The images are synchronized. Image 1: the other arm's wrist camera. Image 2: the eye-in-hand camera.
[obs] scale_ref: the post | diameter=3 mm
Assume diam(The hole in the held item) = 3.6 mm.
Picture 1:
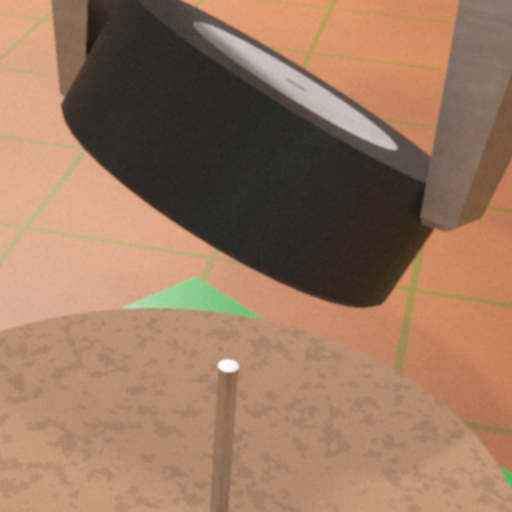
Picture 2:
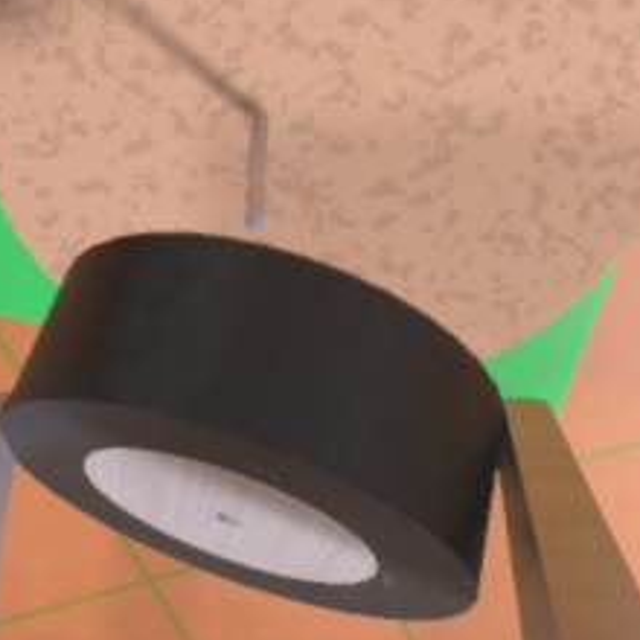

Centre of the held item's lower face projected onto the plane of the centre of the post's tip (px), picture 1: (214,354)
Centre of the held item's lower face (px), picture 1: (224,200)
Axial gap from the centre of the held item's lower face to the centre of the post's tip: 26.6 mm

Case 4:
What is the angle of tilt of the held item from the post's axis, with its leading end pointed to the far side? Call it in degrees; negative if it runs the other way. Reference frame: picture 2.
-27.3

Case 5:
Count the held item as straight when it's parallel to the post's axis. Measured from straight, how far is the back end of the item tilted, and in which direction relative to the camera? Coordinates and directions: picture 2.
27.3°, away from the camera
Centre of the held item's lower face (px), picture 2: (275,353)
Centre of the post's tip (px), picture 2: (254,220)
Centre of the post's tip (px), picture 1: (228,366)
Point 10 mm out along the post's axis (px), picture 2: (252,262)

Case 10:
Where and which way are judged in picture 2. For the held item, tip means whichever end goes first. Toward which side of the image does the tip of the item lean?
Right

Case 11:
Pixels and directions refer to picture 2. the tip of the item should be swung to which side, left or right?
left
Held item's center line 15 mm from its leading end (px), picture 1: (280,110)

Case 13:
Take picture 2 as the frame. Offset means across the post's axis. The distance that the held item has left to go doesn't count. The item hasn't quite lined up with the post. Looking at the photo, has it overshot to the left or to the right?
It has overshot to the right.

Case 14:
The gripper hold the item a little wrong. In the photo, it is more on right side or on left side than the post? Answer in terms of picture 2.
Right side

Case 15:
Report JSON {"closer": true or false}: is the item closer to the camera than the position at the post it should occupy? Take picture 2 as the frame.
{"closer": false}

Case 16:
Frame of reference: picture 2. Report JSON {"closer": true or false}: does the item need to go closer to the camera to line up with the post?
{"closer": true}
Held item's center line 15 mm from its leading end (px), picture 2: (237,480)
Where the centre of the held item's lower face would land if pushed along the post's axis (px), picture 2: (278,227)
